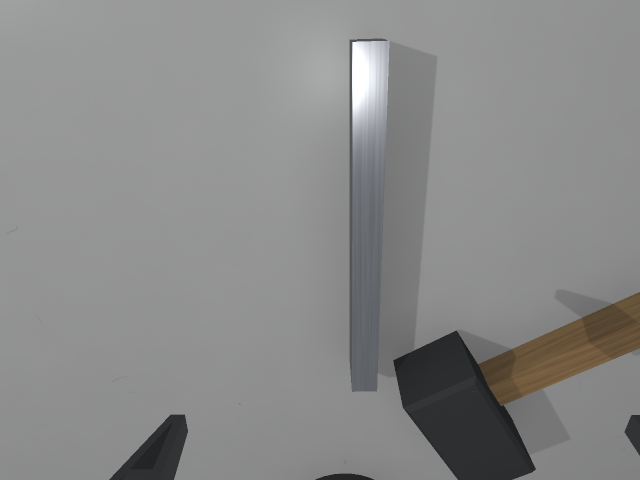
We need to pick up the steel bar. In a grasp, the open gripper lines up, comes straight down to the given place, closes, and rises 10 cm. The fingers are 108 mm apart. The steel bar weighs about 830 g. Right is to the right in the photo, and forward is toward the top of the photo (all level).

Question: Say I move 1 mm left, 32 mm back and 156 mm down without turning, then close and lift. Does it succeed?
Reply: Yes.
